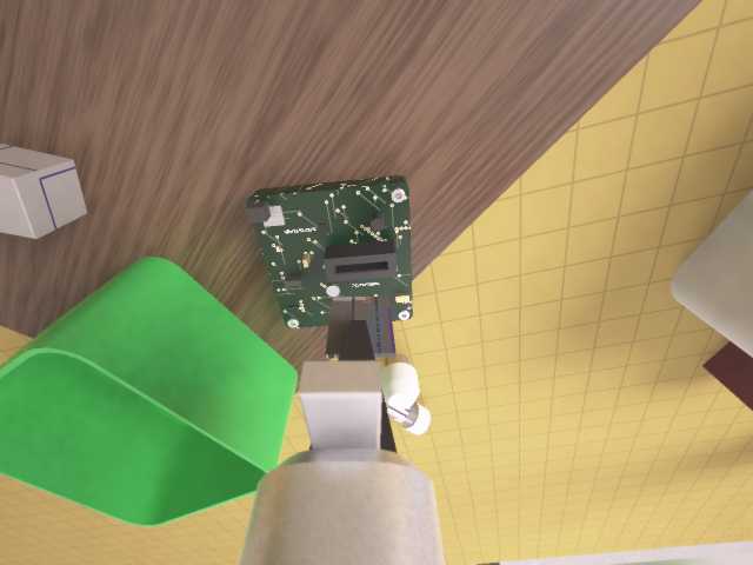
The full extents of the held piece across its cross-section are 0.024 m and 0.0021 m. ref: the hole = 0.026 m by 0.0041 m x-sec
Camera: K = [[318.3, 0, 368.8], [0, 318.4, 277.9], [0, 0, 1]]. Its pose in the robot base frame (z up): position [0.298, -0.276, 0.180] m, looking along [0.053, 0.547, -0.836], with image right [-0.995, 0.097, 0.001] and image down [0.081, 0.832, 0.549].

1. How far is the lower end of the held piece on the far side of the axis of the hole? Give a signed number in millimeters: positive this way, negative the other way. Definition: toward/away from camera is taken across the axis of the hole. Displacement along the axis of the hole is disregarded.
-0.8

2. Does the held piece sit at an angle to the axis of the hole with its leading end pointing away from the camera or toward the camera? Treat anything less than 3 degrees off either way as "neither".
neither

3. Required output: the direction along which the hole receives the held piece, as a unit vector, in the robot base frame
[0.00, 0.00, -1.00]

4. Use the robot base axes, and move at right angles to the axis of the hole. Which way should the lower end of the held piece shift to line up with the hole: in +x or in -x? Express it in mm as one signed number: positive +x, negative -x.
0.6

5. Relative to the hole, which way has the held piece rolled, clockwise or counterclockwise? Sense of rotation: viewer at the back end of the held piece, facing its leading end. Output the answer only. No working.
clockwise

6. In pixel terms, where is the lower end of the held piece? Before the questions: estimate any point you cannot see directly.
(360, 298)

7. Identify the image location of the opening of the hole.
(360, 268)

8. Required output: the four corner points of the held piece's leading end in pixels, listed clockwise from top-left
(332, 296), (389, 295), (389, 299), (332, 300)

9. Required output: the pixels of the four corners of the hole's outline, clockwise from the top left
(334, 266), (387, 262), (387, 269), (335, 273)

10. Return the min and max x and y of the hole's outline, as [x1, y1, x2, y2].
[334, 262, 387, 273]

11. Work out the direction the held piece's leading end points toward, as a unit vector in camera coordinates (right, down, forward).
[-0.02, -0.56, 0.83]

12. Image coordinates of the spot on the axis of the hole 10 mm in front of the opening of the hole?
(360, 279)

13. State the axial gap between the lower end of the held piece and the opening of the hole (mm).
25.8

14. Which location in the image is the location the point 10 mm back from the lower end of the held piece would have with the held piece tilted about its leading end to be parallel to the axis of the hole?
(360, 313)

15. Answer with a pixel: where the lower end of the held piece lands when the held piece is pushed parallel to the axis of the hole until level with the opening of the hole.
(361, 266)
